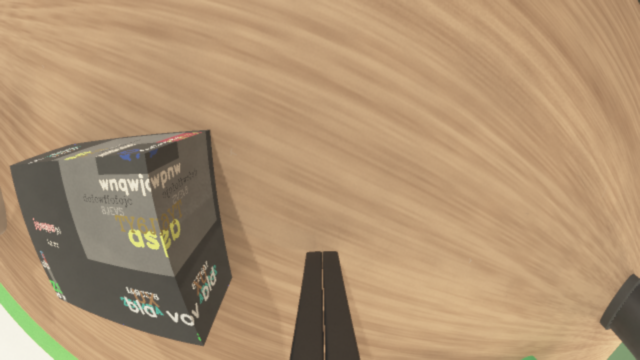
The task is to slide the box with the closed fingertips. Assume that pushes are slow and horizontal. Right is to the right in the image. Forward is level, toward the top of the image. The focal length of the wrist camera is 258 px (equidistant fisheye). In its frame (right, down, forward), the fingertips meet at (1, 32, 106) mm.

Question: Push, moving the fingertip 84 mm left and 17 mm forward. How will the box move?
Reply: It slides along with almost no turn.

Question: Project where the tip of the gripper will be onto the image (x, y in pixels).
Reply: (142, 214)

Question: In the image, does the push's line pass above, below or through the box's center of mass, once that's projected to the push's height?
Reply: Through it
